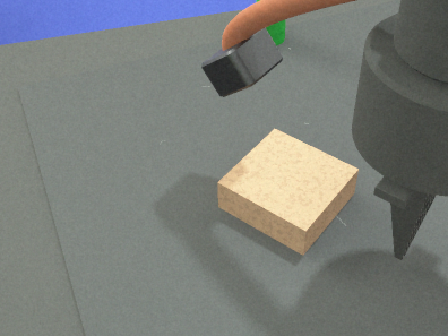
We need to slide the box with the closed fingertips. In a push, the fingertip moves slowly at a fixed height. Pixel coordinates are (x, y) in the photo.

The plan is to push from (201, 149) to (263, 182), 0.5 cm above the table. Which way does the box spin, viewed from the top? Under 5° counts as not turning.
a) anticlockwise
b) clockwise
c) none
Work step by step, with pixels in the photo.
In the photo, it goes mostly right.
The center of mass is at (288, 188). Projected to the push's height, it's at (287, 195).
The push's line passes through the center of mass.
Pushing right, through the center of mass, slides it with almost no turn.
Answer: c
